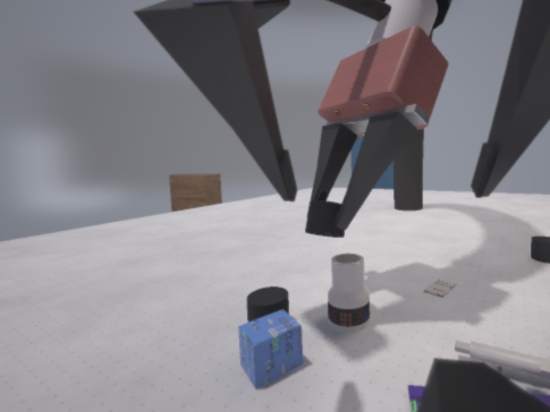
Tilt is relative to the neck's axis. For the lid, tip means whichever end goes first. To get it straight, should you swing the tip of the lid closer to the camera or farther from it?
farther

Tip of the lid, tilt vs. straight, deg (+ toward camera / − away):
20°

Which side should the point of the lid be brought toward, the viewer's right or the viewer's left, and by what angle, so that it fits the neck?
The viewer's right, 9°

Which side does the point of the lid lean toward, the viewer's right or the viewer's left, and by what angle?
The viewer's left, 9°

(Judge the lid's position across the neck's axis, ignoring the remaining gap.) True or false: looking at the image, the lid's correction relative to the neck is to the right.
True

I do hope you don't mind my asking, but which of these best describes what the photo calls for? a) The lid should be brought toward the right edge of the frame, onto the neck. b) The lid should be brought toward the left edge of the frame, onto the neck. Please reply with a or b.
a

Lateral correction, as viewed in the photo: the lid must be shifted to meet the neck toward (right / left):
Right
